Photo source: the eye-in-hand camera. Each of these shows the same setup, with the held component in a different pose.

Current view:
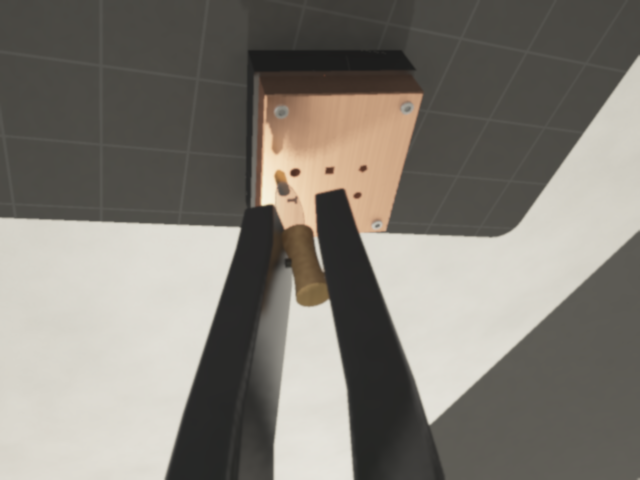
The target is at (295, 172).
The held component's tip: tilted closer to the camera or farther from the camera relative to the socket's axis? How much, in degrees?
1° closer
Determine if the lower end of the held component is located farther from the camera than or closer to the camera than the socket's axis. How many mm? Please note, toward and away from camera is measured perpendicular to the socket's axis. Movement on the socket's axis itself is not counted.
6.8 mm closer
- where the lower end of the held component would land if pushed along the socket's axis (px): (275, 163)

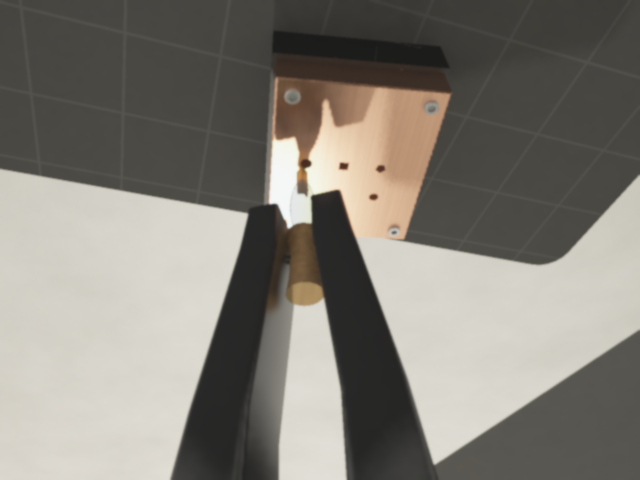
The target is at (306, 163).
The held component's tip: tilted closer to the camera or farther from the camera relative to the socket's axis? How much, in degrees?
0°
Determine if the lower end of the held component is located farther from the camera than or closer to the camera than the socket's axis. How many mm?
2.3 mm farther
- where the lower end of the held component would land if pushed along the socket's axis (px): (301, 169)

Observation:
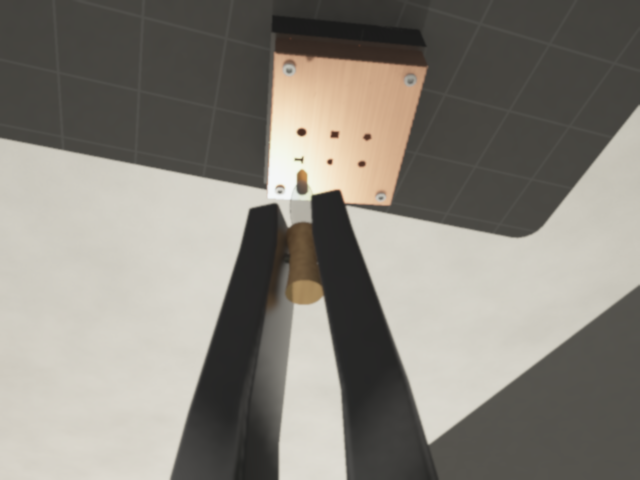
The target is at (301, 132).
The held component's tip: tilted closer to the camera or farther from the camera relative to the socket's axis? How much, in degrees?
0°
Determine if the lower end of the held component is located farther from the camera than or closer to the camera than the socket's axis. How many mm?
2.6 mm closer
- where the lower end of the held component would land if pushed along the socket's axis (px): (300, 126)

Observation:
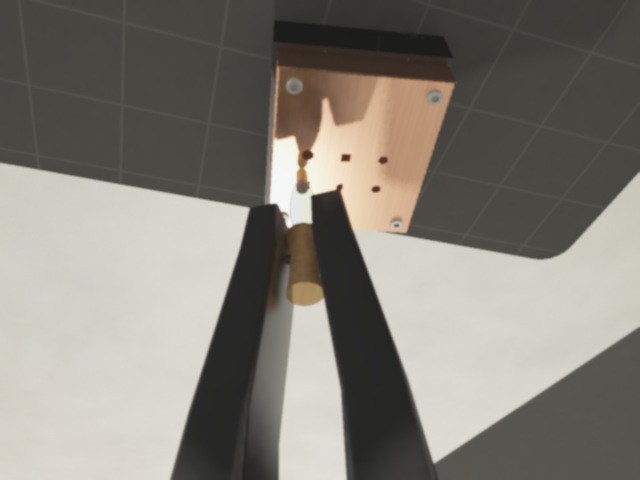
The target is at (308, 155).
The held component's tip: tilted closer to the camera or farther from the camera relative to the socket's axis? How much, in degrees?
0°
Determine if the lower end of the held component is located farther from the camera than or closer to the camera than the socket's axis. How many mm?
5.7 mm farther
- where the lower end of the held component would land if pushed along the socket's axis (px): (301, 168)

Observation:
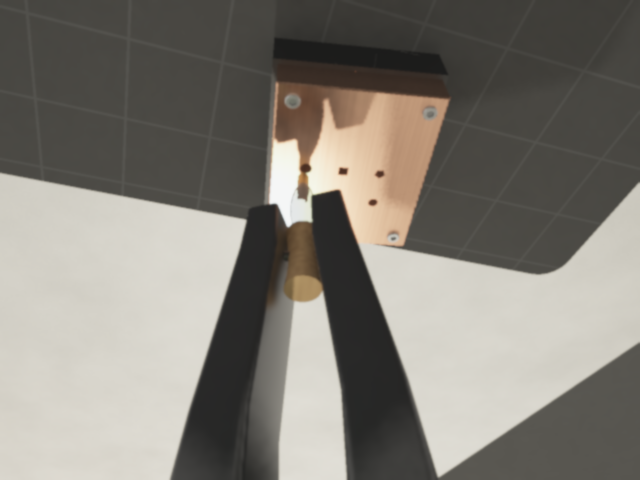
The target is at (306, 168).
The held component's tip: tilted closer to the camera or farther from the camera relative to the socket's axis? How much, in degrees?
3° farther
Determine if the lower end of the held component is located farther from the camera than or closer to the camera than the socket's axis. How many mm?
2.4 mm farther
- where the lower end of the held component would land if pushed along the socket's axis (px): (303, 174)

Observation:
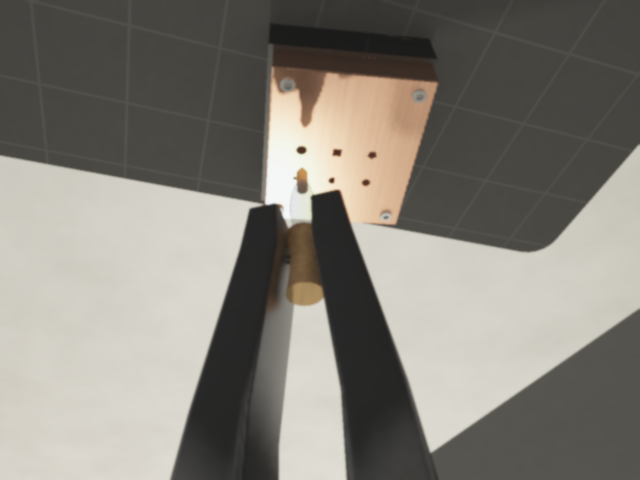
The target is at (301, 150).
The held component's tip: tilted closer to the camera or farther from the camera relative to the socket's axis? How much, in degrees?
0°
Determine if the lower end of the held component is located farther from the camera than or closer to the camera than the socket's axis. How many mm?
0.0 mm
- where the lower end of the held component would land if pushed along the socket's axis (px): (301, 150)

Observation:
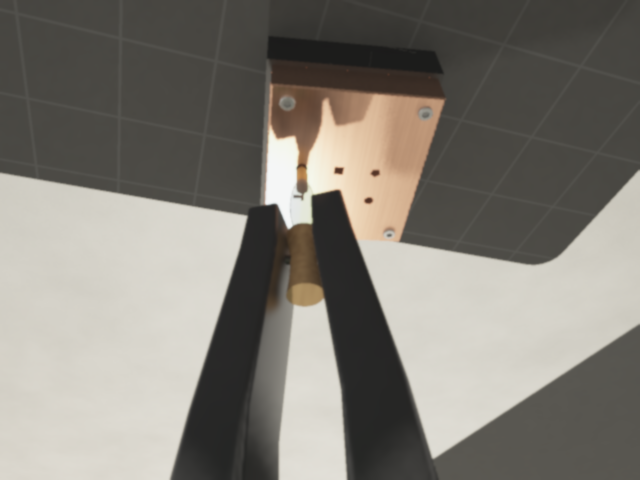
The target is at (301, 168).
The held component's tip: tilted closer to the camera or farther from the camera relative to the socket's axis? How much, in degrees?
0°
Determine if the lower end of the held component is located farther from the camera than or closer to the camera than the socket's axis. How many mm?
0.0 mm
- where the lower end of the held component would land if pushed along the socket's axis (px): (301, 168)

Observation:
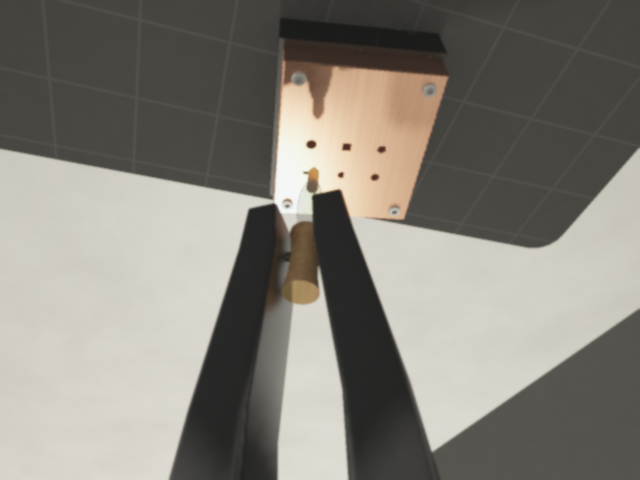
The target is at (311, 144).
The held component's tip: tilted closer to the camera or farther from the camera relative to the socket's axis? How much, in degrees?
1° farther
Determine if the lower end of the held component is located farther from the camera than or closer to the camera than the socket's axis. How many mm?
0.9 mm farther
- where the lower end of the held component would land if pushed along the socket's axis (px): (313, 146)
